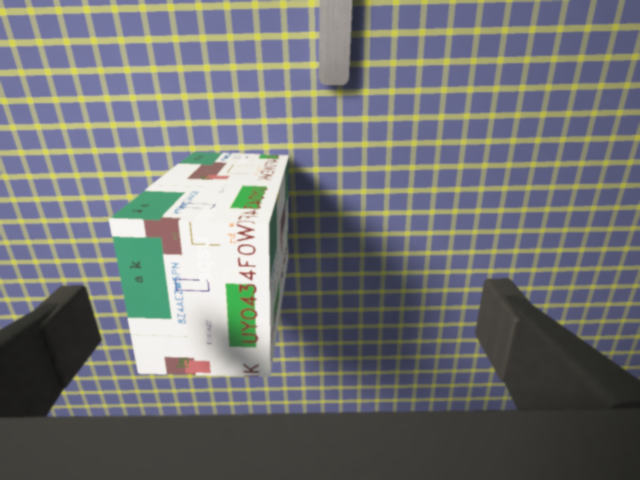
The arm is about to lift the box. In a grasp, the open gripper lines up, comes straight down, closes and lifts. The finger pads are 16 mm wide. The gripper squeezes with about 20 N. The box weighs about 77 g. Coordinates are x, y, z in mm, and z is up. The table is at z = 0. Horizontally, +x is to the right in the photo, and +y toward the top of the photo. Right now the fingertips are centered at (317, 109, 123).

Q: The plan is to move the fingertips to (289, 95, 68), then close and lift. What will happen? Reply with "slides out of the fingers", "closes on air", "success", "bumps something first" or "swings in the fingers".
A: success

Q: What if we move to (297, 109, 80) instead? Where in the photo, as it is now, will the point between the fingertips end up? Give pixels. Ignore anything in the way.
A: (240, 243)

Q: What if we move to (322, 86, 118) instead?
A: (307, 362)

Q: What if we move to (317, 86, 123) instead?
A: (289, 375)

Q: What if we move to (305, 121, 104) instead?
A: (249, 241)

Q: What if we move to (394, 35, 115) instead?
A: (504, 467)

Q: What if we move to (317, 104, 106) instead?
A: (290, 291)

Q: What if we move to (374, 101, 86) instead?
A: (451, 270)

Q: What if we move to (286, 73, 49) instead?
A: (234, 284)
